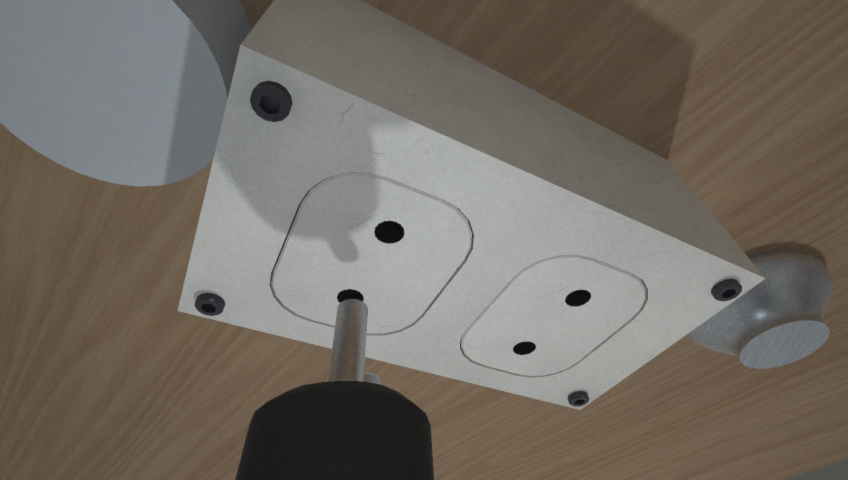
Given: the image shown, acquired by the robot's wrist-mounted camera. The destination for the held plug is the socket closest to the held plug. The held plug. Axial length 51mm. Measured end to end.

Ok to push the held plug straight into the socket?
Not yet. Twist the held plug 29° clockwise, as seen from its back end. Then guide it straight in.
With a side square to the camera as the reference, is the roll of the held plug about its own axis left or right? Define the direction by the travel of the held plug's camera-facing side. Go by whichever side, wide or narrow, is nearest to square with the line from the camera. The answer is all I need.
Left
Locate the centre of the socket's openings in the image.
(368, 267)
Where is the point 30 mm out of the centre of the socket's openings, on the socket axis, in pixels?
(357, 421)
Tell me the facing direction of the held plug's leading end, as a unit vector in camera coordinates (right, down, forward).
[-0.04, -0.66, 0.75]
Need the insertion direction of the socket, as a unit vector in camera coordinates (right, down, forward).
[-0.04, -0.66, 0.75]
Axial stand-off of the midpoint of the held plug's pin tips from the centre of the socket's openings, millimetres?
17.7 mm
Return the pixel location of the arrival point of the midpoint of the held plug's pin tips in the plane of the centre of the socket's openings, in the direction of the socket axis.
(367, 266)
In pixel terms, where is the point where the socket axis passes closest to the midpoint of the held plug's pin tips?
(363, 346)
